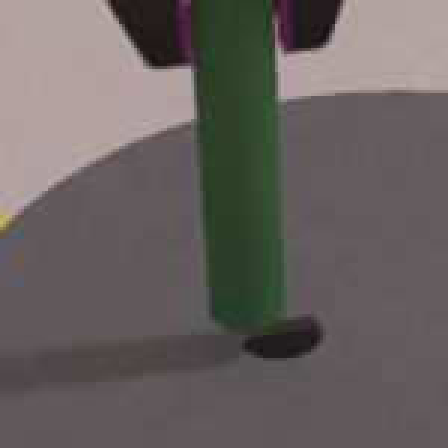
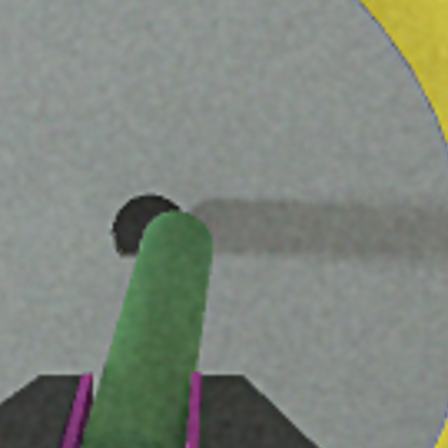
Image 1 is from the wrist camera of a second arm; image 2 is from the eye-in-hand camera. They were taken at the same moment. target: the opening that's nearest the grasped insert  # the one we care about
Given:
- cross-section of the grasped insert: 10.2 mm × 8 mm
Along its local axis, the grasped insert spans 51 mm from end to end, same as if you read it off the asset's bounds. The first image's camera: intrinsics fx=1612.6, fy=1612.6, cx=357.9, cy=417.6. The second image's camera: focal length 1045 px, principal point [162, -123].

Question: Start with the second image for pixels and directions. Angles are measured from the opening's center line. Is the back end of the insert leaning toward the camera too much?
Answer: No
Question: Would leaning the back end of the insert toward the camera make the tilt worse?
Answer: No
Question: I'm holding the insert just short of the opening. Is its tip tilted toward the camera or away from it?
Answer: Toward the camera.
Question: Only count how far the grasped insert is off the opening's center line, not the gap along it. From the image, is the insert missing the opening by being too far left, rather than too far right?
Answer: No
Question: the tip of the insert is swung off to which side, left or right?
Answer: right
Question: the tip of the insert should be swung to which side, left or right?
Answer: left
